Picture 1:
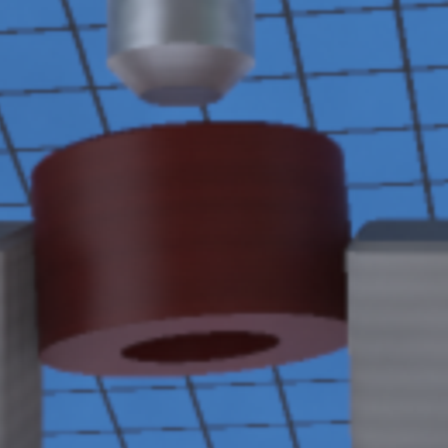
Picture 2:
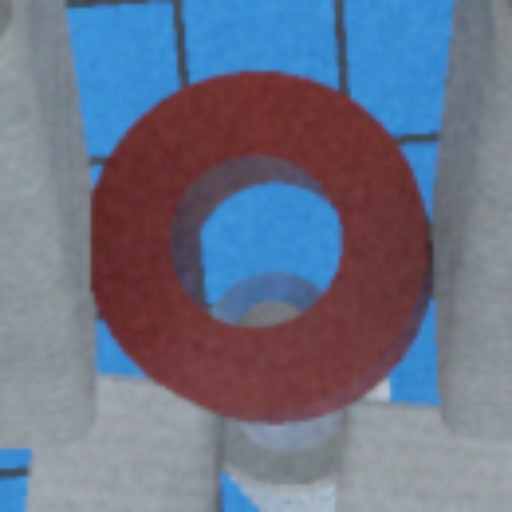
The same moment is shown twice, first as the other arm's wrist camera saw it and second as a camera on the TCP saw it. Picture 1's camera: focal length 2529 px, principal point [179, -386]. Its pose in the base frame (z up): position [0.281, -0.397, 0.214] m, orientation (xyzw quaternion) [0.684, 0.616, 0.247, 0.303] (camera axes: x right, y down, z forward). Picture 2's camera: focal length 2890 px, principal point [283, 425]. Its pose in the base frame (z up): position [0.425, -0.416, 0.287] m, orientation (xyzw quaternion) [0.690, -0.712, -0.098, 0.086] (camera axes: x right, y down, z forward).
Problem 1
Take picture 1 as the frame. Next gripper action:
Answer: Tilt the gripped ring's back end 3.9 degrees left, pivoting on its leading end. Shift the gripped ring 3.8 mm to the near side. Then guide it straight on.
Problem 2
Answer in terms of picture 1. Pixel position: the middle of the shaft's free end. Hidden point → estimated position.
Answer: [181, 96]
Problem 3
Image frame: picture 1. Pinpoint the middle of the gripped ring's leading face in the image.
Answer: [186, 161]
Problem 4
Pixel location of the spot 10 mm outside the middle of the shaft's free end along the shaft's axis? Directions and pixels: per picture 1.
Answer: [181, 294]
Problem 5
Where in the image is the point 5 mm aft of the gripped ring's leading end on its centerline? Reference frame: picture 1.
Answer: [193, 256]
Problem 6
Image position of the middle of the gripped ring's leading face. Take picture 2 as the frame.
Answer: [274, 263]
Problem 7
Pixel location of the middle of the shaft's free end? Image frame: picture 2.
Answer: [273, 342]
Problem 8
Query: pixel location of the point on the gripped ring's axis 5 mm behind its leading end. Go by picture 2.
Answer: [264, 252]
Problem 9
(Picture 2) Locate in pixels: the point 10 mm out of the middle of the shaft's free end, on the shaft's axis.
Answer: [268, 324]
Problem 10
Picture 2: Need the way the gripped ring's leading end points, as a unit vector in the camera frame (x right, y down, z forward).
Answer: [0.09, 0.06, 0.99]
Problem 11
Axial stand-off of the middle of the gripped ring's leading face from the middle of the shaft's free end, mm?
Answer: 2.4 mm
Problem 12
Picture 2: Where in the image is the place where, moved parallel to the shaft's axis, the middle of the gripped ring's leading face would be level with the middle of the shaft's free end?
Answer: [275, 269]
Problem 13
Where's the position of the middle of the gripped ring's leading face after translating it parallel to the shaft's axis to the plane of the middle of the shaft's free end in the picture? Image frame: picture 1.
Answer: [186, 115]
